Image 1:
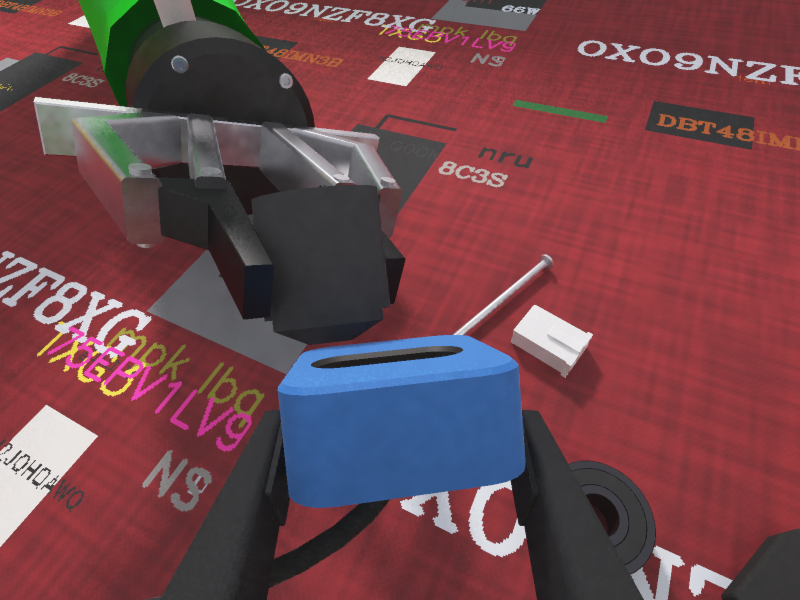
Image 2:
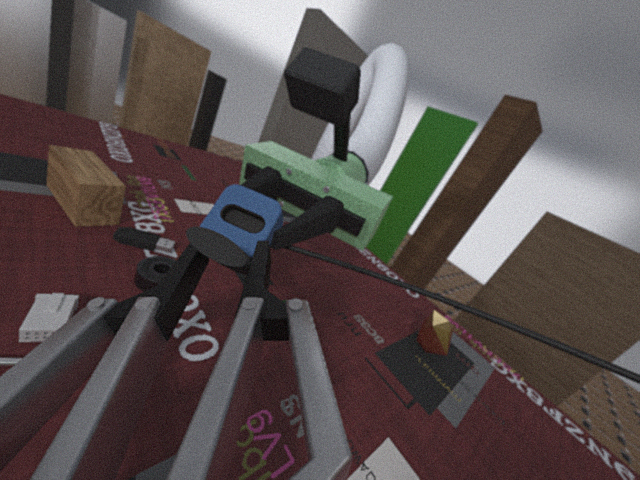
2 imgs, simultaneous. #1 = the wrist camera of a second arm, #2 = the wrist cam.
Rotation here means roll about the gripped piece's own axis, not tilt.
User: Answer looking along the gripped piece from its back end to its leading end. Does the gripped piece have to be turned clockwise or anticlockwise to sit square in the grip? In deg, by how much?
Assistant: anticlockwise, 29 deg
